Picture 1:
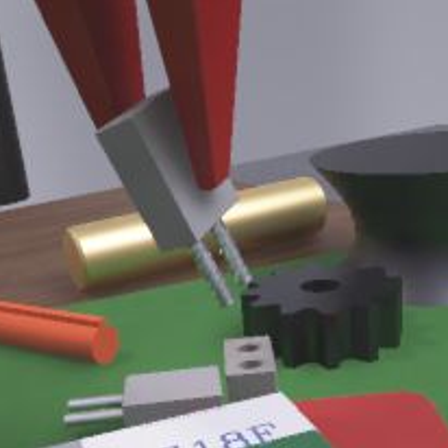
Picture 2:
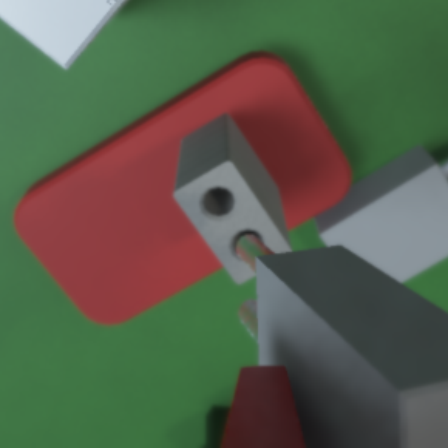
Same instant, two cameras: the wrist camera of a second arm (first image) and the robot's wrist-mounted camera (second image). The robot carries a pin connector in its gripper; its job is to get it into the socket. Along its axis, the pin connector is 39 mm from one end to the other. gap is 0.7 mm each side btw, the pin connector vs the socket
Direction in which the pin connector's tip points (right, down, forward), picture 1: [0.46, 0.80, 0.38]
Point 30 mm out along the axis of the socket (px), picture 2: (243,387)
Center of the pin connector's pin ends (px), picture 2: (249,279)
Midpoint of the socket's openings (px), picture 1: (248,354)
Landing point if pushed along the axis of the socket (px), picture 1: (242,353)
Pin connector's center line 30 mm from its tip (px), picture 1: (163,153)
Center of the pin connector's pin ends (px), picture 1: (236,292)
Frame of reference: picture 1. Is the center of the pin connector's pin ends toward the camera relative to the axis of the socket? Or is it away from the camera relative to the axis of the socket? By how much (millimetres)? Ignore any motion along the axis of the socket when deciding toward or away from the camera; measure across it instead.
Away, 0.7 mm
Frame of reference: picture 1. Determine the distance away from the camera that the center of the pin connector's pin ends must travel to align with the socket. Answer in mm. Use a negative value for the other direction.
-0.7
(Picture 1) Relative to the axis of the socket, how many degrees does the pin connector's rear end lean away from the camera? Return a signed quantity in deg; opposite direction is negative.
-3
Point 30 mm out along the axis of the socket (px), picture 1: (235,207)
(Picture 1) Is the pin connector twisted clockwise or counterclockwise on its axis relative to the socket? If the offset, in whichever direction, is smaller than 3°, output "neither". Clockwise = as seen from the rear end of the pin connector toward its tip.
Clockwise
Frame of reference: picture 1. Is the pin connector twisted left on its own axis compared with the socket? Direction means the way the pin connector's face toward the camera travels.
Yes
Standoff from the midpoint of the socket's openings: 13.1 mm
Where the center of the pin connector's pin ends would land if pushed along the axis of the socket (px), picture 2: (244,224)
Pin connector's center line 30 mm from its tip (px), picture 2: (385,426)
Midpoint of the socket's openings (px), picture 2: (233,224)
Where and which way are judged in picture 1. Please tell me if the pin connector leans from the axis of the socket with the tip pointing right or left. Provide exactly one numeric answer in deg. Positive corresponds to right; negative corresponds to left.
21
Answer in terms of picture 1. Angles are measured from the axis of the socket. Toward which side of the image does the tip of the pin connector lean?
Right
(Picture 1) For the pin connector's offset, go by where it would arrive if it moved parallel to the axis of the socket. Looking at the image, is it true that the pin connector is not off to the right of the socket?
Yes
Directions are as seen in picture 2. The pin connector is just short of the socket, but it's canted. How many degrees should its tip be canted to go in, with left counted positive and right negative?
-17°
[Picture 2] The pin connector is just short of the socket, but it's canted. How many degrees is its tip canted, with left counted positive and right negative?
+17°
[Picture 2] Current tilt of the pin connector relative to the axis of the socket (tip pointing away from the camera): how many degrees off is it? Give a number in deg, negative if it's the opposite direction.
13
